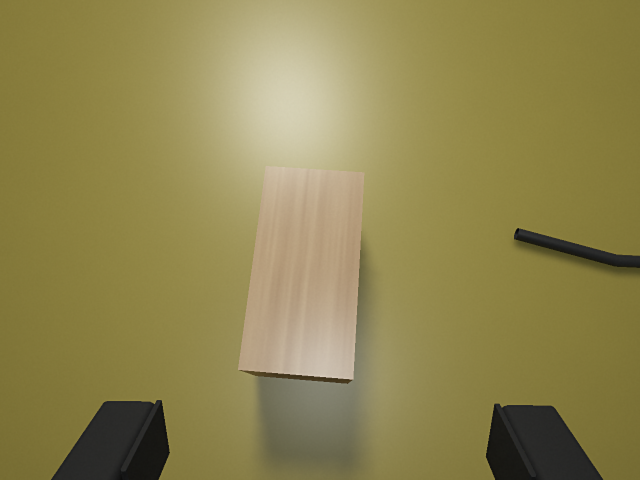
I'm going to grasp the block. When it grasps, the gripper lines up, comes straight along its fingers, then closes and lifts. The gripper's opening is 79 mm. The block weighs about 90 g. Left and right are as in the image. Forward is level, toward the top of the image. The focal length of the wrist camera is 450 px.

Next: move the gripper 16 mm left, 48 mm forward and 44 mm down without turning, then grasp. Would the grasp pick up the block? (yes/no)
yes
